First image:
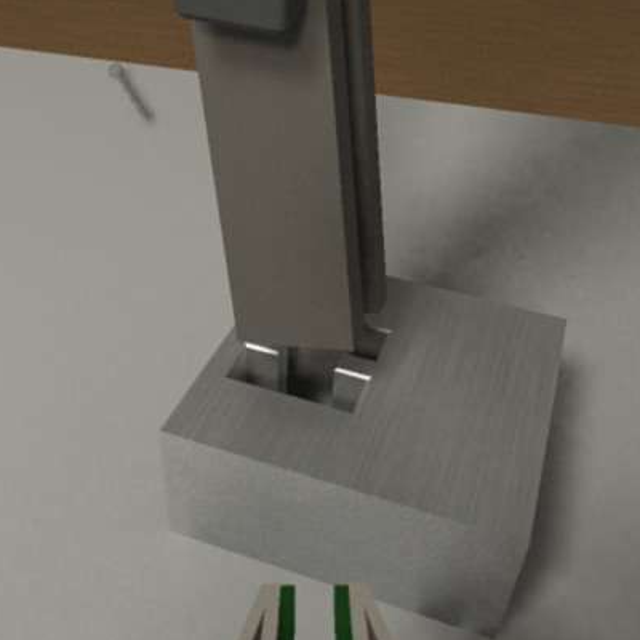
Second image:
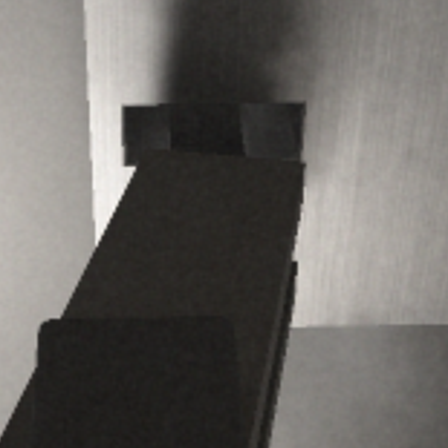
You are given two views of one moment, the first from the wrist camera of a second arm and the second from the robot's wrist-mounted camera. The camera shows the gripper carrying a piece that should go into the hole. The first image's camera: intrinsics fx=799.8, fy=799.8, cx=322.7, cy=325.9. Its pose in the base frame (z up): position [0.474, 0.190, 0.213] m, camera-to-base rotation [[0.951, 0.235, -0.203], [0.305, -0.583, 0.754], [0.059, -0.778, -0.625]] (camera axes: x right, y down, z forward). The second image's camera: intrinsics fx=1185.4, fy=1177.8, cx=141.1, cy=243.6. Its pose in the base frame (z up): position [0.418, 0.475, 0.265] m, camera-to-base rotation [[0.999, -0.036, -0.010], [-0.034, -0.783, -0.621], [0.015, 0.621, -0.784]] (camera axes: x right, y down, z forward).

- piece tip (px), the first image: (315, 320)
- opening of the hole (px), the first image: (311, 352)
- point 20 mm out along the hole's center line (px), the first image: (315, 290)
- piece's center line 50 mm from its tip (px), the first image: (294, 116)
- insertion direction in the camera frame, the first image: [-0.06, 0.78, 0.63]
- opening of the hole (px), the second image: (211, 178)
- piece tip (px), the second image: (221, 226)
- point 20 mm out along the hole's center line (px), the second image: (218, 242)
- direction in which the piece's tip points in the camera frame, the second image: [0.20, -0.47, 0.86]
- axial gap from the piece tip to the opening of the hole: 0.0127 m
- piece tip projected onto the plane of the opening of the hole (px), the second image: (217, 186)
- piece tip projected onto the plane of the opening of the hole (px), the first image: (312, 358)
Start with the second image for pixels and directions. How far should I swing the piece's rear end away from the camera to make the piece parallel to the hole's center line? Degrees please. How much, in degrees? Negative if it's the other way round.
12
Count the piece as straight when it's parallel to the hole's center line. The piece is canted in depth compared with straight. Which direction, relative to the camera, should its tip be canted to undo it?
Toward the camera
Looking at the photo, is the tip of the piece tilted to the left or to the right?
To the right.
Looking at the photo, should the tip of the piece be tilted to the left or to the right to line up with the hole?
To the left.
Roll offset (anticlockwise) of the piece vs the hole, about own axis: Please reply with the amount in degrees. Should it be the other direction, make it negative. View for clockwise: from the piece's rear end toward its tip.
0
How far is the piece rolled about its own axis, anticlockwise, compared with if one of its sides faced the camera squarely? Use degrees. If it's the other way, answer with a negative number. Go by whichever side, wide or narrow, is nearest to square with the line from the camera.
13
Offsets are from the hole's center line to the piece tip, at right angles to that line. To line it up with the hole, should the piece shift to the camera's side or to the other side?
the camera's side
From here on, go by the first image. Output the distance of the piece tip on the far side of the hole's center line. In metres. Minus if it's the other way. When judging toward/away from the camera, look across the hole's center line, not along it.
-0.0022
